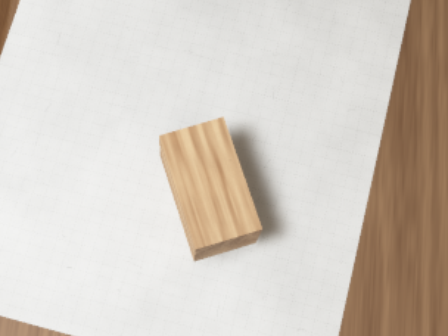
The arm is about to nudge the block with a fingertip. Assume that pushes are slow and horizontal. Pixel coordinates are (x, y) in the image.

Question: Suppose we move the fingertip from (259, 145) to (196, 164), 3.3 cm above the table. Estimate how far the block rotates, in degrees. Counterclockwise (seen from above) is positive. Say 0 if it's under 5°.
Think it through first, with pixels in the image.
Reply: In the image, it goes mostly left.
The center of mass is at (208, 190). Projected to the push's height, it's at (209, 185).
The push's line passes above the center of mass.
Pushing left, above the center of mass, turns it counterclockwise.
Answer: 35
